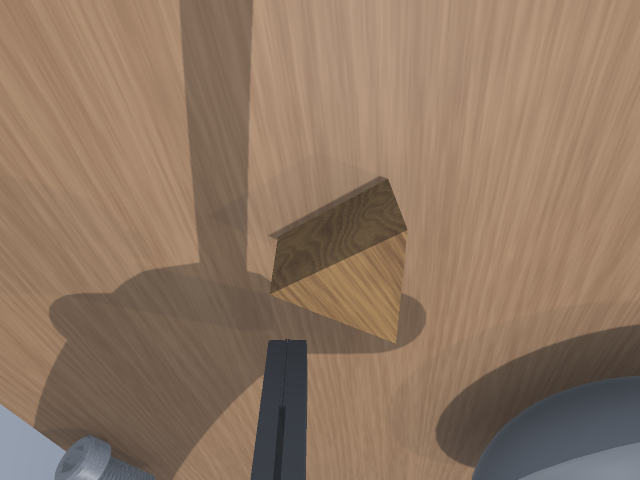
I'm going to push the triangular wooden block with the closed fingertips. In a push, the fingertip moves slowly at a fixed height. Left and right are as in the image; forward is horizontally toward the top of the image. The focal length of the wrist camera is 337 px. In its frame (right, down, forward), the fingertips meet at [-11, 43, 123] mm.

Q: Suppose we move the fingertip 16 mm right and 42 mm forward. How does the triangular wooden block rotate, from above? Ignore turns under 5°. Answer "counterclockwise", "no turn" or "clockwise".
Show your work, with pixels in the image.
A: The push goes from [289, 356] to [337, 271].
In the image, it goes mostly up.
The center of mass is at [352, 262]. Projected to the push's height, it's at [353, 270].
The push's line passes left of the center of mass.
Pushing up, left of the center of mass, turns it clockwise.
Answer: clockwise
